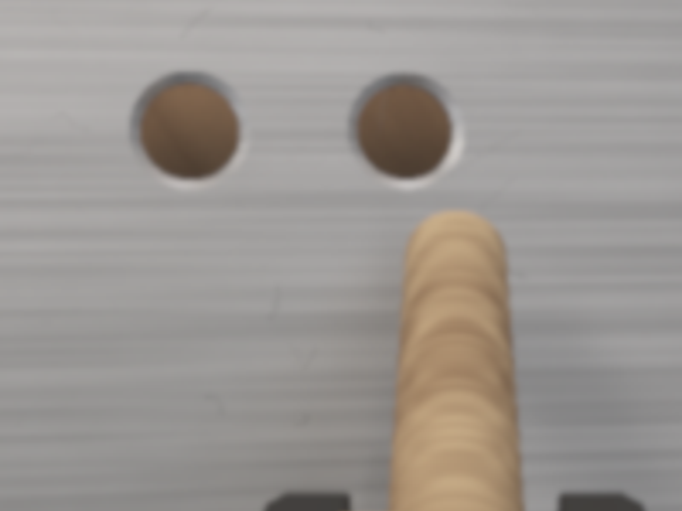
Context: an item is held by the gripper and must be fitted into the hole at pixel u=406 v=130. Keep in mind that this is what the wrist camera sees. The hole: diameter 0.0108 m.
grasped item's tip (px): (455, 258)
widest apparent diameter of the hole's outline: 99 px
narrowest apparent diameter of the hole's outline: 95 px
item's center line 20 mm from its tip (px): (455, 345)
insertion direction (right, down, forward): [-0.16, 0.10, 0.98]
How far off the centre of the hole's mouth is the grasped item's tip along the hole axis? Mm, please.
Unclear from nearly end-on: probably 0 to 17 mm. A side view would settle it.
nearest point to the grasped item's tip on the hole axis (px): (420, 110)
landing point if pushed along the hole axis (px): (440, 269)
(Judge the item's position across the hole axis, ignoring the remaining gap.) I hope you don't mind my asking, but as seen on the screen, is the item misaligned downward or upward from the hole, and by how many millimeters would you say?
Downward, 15.3 mm
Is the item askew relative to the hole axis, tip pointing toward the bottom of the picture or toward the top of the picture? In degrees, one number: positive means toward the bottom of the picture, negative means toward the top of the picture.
-31
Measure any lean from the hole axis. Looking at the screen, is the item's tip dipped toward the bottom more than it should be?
No
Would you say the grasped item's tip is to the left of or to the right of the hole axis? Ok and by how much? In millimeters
3.7 mm right
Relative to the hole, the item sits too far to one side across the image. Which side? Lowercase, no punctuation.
right
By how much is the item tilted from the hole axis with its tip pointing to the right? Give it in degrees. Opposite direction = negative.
8
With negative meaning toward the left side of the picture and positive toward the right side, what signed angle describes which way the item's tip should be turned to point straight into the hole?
-8°
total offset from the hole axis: 15.8 mm
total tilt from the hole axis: 32°
